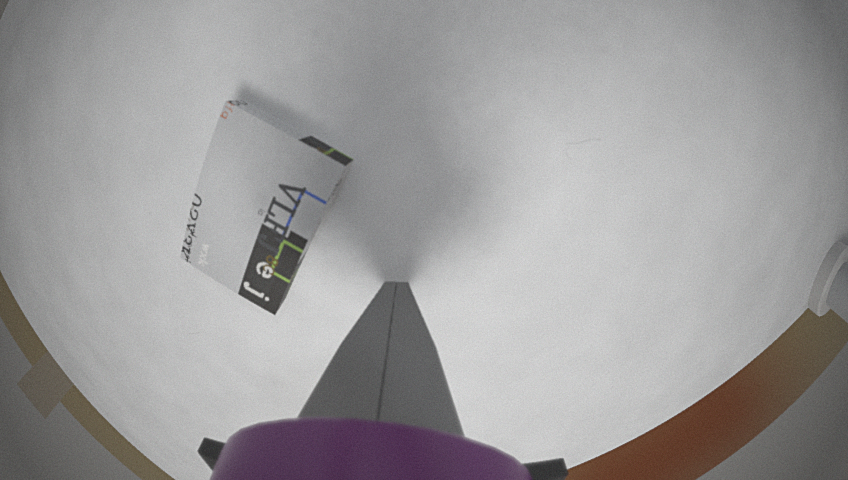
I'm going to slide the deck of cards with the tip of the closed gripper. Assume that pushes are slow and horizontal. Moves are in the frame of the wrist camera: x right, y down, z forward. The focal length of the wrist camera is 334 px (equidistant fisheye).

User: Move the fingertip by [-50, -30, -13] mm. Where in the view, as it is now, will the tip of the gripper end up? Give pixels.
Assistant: [289, 229]

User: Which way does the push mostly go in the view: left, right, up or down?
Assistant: left

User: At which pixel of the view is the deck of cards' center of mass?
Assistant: [254, 211]

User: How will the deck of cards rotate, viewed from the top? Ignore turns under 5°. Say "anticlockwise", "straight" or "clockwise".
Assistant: straight

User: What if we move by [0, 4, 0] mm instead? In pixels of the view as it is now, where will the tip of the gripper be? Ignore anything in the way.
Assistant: [396, 298]

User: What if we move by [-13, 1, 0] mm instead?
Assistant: [371, 292]
